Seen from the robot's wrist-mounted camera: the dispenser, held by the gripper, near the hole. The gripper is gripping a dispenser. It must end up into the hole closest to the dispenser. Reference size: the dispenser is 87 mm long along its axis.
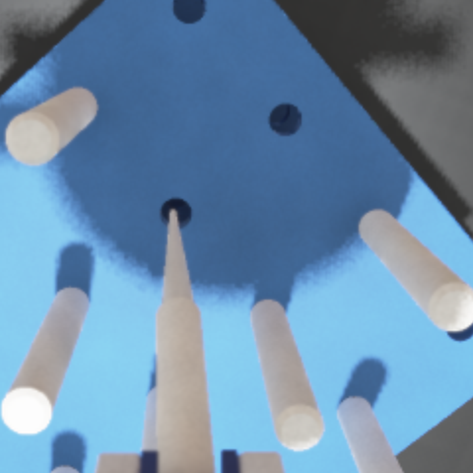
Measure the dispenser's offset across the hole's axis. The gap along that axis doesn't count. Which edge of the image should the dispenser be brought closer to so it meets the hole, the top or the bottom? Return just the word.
bottom

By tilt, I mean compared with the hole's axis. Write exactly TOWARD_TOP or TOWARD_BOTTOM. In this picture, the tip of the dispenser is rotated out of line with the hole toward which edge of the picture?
TOWARD_TOP

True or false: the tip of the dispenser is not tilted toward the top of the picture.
False

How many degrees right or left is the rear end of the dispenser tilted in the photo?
2.3° right.

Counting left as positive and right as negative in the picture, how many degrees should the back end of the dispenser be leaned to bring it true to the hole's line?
2.3°

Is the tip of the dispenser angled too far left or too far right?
Too far left
